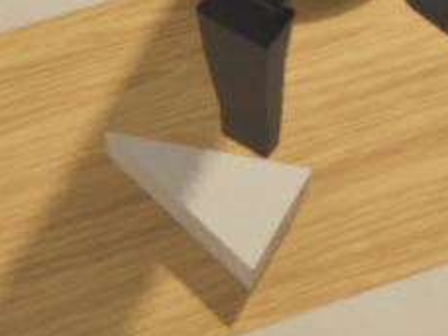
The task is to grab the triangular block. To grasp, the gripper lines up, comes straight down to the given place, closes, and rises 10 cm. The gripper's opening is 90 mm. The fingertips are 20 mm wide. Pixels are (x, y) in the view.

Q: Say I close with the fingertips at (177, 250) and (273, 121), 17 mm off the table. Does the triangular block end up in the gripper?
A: Yes.
